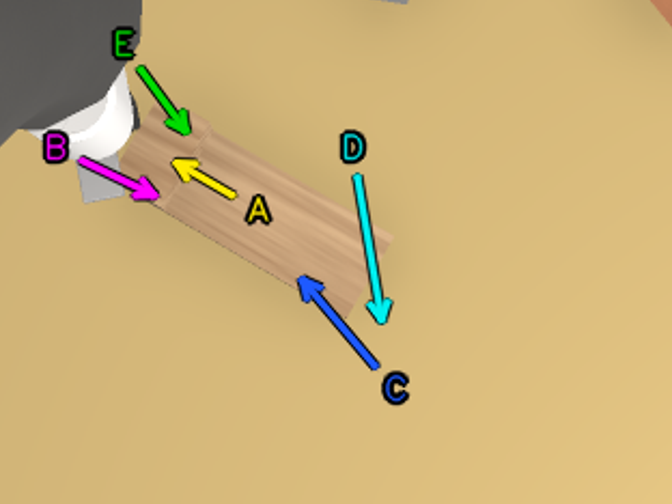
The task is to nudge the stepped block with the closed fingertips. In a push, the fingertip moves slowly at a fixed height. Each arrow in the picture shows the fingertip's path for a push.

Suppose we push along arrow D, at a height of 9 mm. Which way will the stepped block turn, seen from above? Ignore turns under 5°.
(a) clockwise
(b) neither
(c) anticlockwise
a
